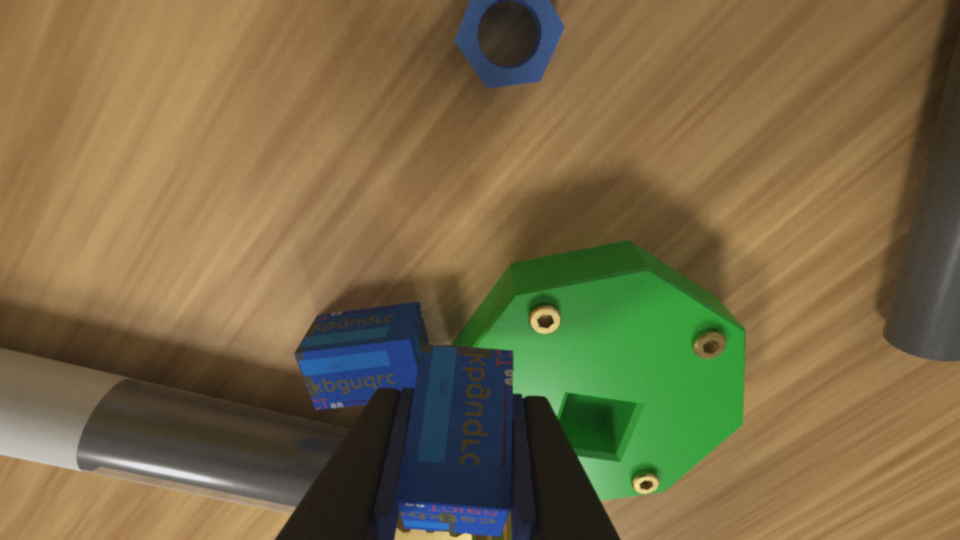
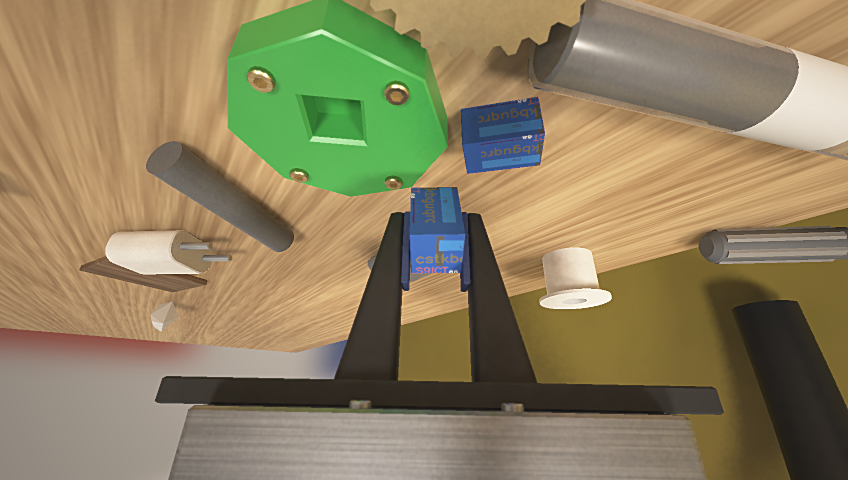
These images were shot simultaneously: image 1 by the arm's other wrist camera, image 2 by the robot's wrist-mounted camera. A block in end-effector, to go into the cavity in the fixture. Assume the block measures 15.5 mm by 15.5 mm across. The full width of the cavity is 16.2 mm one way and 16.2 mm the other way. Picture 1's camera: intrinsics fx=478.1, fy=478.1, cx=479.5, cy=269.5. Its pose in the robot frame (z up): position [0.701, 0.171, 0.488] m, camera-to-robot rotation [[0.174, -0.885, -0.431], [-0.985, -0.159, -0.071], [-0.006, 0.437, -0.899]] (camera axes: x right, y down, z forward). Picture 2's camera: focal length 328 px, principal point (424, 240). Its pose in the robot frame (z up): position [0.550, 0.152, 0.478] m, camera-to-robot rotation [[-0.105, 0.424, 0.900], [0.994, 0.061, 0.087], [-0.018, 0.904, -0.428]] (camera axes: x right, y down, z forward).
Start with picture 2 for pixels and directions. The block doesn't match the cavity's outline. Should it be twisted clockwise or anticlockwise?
clockwise
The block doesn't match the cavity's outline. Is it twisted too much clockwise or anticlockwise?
anticlockwise
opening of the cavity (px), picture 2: (334, 122)
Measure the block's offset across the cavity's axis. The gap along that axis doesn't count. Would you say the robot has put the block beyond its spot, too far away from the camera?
Yes
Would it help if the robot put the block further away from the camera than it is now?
No
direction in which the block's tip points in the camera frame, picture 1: [0.06, -0.76, 0.65]
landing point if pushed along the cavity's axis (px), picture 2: (434, 174)
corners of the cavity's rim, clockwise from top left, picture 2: (300, 97), (360, 103), (363, 143), (312, 139)
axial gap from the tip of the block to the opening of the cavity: 13.3 mm
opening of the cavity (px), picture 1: (594, 428)
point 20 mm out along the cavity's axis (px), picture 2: (324, 177)
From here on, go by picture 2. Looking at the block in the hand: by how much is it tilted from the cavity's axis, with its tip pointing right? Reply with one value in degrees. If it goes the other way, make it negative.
2
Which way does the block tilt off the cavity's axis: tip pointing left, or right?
right
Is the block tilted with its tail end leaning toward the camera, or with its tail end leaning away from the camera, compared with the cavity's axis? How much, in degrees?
toward, 24°
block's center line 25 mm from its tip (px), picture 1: (452, 519)
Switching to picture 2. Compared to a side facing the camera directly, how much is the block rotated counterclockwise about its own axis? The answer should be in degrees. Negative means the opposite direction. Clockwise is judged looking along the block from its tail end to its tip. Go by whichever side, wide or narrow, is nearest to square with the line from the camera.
-4
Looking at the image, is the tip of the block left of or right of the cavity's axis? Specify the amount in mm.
right, 33.8 mm
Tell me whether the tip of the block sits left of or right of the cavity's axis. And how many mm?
right, 33.8 mm
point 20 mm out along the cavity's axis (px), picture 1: (615, 504)
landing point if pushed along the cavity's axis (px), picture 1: (468, 328)
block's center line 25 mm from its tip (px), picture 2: (436, 255)
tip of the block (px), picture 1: (466, 368)
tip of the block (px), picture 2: (433, 205)
